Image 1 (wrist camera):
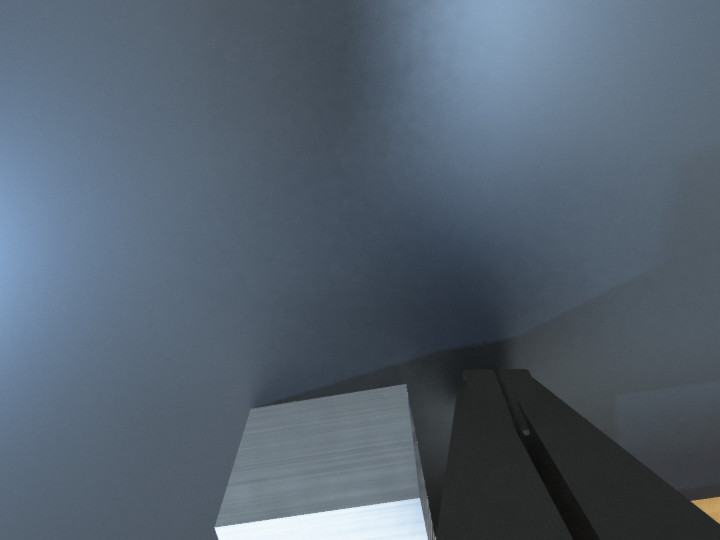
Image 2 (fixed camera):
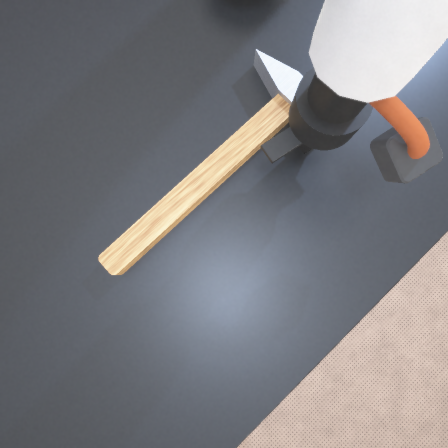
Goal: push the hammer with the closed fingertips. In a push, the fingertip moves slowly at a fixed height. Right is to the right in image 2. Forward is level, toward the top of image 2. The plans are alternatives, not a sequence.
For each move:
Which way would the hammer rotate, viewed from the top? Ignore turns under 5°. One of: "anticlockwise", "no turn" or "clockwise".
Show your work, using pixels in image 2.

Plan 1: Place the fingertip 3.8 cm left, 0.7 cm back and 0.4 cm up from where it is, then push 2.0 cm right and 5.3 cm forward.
Center of mass: (285, 109)
Path: (270, 151) to (287, 104)
The line of the push goes through the center of mass.
The fingertip meets that side 64° from head-on, so it slides along it, and the force ends up left of the center of mass.
That turns it clockwise.
Answer: clockwise

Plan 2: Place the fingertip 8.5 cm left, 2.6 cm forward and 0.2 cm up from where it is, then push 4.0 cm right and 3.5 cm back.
Center of mass: (285, 109)
Path: (225, 123) to (263, 154)
Looking along the push, its line passes 5.1 cm right of the center of mass.
Pushing on the right turns it counterclockwise.
Answer: anticlockwise

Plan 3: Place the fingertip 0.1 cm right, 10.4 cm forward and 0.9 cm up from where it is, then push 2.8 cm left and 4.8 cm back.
Center of mass: (285, 109)
Path: (304, 52) to (279, 93)
Looking along the push, its line passes 1.4 cm right of the center of mass.
Pushing on the right turns it counterclockwise.
Answer: anticlockwise

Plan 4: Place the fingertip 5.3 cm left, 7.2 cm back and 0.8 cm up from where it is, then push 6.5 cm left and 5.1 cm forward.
Center of mass: (285, 109)
Path: (257, 210) to (194, 163)
Looking along the push, its line passes 10.6 cm left of the center of mass.
Pushing on the left turns it clockwise.
Answer: clockwise

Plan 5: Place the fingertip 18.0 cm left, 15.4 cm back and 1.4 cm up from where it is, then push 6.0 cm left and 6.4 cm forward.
Center of mass: (285, 109)
Path: (129, 292) to (72, 228)
Looking along the push, its line passes 24.7 cm left of the center of mass.
Pushing on the left turns it clockwise.
Answer: clockwise
